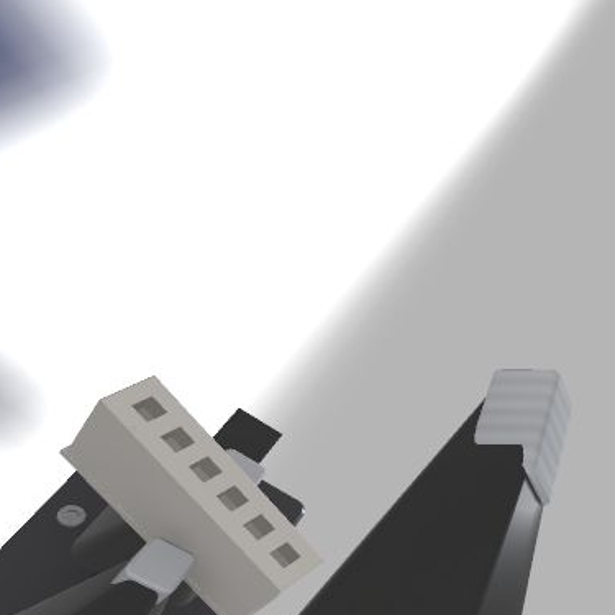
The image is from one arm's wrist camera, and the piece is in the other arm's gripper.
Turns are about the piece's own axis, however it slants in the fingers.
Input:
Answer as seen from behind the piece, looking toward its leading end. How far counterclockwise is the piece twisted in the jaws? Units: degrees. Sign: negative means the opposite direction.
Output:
19.6

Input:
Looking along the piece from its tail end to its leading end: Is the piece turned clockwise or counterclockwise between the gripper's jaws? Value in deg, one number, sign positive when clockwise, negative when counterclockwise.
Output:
-19.6
